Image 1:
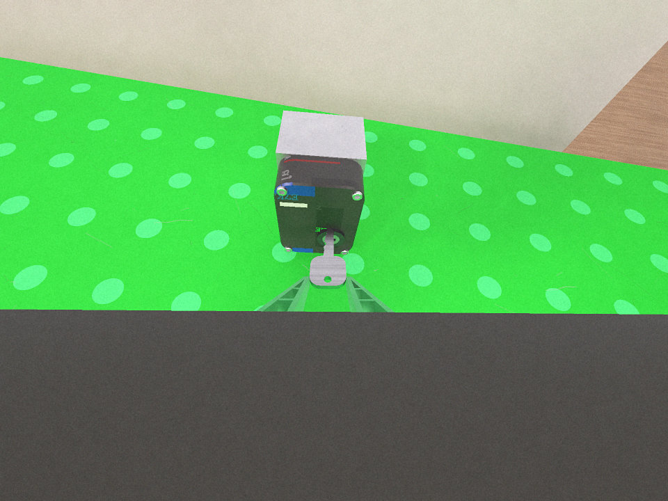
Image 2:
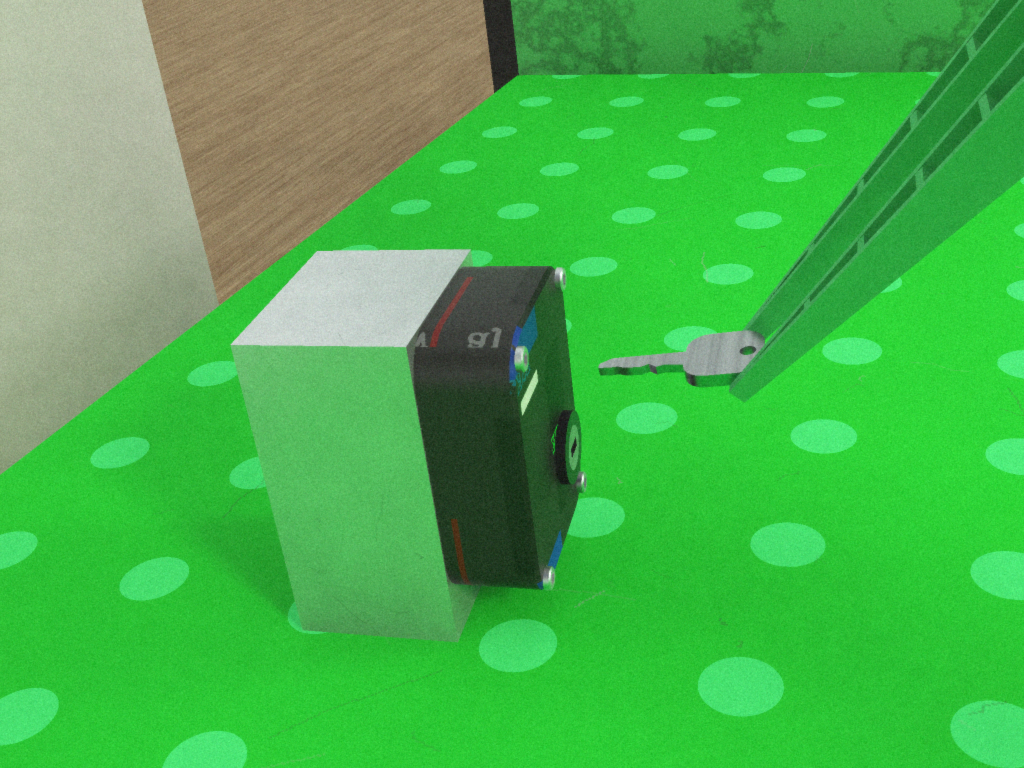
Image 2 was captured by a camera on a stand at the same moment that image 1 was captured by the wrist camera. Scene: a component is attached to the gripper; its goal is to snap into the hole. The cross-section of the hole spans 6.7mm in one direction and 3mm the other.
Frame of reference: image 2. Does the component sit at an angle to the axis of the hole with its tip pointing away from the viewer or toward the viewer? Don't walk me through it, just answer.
Away

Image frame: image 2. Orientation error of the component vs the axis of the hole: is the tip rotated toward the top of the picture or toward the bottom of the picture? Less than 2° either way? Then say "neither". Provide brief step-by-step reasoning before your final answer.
Tip at (599, 369)
30 mm back along its center line: (719, 359)
If it were straight, that would be at (720, 371)
The difference has a component of 12.4 px toward the top of the picture
At about 4.11 px/mm, that's 12.4 / 4.11 = 3.0 mm
Its tail end leans asin(3.0 / 30) = 6° that way, so its tip points toward the bottom of the picture
=> Down

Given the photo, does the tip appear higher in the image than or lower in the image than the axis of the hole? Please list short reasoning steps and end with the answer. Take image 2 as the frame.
Tip at (599, 369), hole at (573, 447)
Gap along the axis ≈ 9.6 mm
Pushed straight in, it lands at (562, 369)
Its miss has a component of 77.9 px toward the top of the picture
Scale that way ≈ 3.87 px/mm
Offset = 77.9 / 3.87 = 20.1 mm
=> Higher

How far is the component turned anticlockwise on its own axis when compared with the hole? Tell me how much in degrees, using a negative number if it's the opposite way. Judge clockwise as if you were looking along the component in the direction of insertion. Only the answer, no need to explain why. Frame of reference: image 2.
4

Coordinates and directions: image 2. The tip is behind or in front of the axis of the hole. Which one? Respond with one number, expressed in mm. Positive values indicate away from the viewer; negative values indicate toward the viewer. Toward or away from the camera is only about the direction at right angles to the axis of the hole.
-15.6
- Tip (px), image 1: (328, 229)
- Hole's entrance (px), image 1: (330, 239)
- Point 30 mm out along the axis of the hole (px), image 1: (330, 277)
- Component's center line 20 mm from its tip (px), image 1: (328, 255)
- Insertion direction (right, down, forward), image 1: [0.01, -0.85, 0.53]
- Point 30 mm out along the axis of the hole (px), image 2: (687, 451)
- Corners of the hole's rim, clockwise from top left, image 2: (575, 436), (576, 445), (571, 459), (570, 449)
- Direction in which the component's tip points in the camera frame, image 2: [-0.94, 0.08, 0.32]
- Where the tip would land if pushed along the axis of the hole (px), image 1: (329, 216)
